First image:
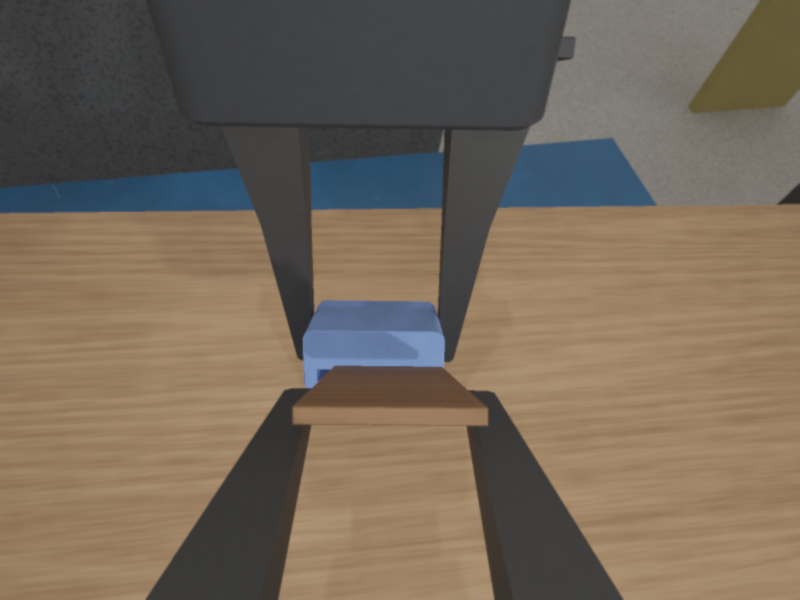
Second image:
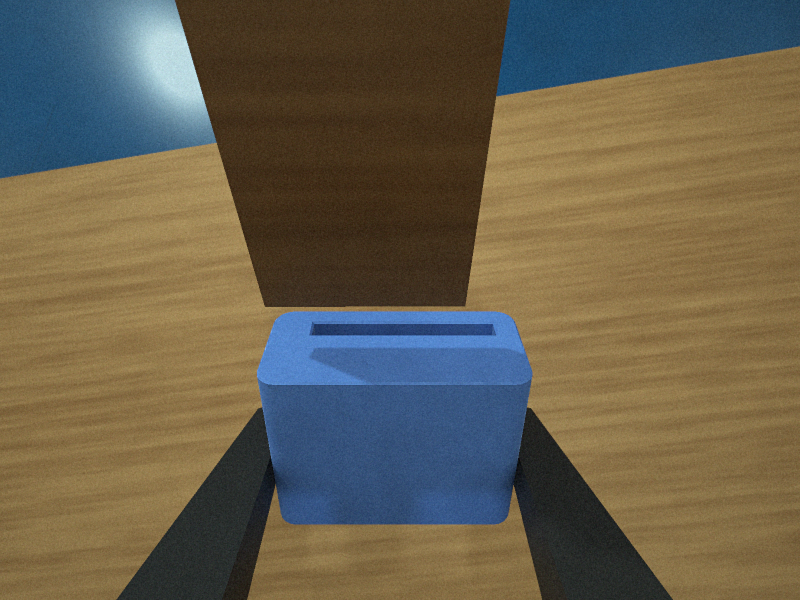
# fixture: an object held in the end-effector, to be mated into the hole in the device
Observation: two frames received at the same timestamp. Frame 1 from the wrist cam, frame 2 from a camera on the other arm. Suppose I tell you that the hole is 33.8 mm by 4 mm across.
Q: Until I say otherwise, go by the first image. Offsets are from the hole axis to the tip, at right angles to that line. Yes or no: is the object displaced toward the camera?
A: Yes

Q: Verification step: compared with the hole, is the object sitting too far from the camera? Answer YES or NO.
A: NO
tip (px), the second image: (365, 300)
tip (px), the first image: (388, 370)
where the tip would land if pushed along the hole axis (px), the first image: (388, 358)
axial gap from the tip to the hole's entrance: 9.9 mm
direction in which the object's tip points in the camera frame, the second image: [0.01, 0.66, 0.75]
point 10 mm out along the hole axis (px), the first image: (367, 389)
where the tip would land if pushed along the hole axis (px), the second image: (367, 348)
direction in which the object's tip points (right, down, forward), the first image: [-0.02, 0.04, 1.00]
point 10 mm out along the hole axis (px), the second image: (404, 281)
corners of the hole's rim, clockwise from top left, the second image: (314, 322), (493, 322), (496, 334), (311, 334)
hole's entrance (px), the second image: (403, 328)
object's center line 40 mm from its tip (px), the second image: (348, 59)
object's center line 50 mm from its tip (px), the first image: (389, 395)
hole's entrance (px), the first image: (368, 376)

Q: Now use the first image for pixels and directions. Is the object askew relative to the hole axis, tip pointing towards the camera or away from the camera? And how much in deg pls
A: away, 18°

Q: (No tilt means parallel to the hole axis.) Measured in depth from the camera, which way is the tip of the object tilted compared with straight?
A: Away from the camera

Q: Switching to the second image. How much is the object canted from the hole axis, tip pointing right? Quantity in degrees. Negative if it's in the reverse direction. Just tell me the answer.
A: 1

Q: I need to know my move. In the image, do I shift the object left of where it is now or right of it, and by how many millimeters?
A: Right of it, 6.7 mm

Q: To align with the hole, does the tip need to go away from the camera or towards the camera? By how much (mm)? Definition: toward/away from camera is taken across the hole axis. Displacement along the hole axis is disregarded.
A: away, 6.1 mm

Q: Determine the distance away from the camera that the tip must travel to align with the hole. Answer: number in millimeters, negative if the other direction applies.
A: 6.1
